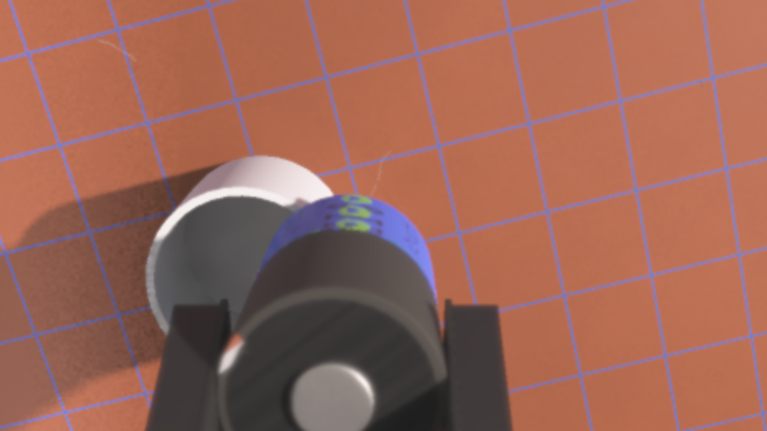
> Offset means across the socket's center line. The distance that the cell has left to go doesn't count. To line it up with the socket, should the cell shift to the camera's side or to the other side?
the other side
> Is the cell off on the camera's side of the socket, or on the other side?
the camera's side
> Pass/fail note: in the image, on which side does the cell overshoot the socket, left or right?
Right
